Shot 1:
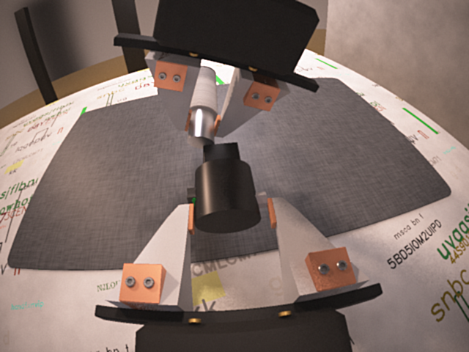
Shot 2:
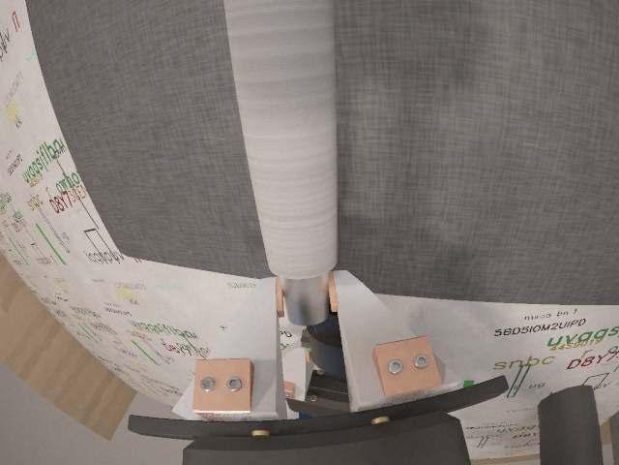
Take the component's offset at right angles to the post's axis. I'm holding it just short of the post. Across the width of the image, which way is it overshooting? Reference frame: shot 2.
To the right.

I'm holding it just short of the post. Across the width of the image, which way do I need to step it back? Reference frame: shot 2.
To the left.

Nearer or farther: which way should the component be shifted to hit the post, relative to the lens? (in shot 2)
Nearer

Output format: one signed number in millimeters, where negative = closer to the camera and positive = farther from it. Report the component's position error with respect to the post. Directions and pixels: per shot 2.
5.7
